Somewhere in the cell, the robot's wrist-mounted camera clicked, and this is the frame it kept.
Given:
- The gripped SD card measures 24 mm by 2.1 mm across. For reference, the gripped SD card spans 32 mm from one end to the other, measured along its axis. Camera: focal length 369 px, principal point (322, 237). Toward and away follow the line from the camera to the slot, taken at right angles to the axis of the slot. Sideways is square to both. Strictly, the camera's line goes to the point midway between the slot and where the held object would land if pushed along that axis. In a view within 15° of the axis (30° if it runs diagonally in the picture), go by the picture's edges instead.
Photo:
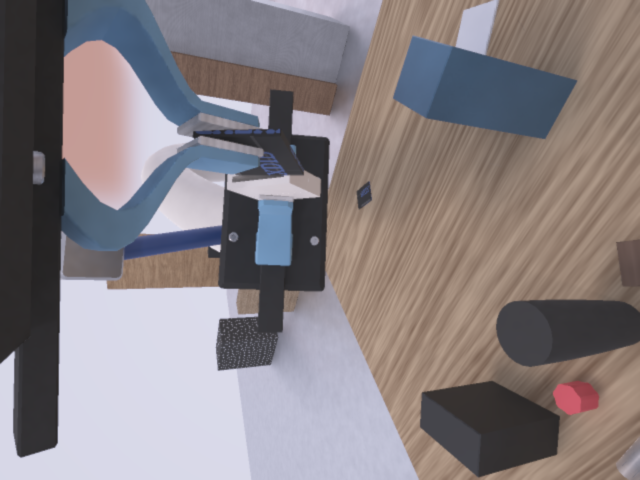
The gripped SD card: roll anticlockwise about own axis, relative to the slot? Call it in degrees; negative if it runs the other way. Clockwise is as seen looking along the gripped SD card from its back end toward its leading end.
0
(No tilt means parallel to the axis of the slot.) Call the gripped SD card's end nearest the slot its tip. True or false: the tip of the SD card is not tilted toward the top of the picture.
True
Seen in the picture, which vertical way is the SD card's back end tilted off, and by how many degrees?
Up, 10°
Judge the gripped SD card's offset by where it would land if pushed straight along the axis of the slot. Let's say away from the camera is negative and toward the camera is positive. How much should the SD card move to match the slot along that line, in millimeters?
-12 mm
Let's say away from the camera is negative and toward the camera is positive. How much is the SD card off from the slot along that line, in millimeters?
+12 mm
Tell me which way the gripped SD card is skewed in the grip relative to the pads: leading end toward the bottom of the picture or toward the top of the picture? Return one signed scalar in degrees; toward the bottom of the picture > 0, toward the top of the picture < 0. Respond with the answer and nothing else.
7
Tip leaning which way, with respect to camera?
Away from the camera.
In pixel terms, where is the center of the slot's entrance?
(257, 176)
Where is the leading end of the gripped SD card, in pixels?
(269, 172)
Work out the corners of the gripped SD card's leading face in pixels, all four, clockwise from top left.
(236, 169), (304, 169), (303, 175), (236, 175)
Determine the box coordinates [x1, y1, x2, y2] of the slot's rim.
[232, 170, 284, 182]
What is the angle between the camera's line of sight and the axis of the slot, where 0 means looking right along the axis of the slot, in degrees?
41°
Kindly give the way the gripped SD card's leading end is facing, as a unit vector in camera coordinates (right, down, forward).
[0.14, 0.15, 0.98]
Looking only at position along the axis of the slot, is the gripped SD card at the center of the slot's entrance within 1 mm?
no
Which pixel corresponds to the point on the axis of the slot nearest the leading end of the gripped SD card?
(242, 170)
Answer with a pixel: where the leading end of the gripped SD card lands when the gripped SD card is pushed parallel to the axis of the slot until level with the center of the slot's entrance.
(283, 178)
